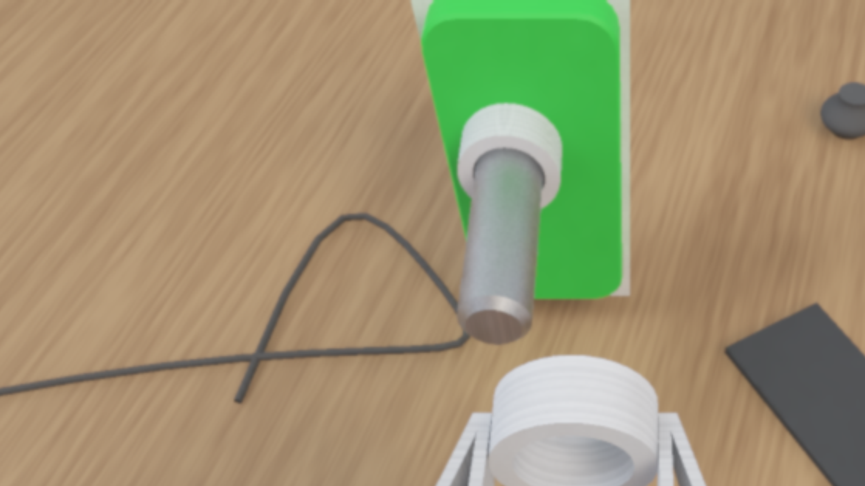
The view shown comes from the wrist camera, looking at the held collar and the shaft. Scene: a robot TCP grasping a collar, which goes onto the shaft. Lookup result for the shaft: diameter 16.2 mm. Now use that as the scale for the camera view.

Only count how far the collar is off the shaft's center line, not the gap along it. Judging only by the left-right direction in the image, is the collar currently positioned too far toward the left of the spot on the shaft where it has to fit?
No
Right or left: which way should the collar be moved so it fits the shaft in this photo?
left
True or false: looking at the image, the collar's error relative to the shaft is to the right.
True
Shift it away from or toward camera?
Away
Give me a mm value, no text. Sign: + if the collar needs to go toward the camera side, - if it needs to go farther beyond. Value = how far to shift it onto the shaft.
-39.3
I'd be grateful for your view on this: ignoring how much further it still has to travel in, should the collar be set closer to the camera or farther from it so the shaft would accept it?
farther
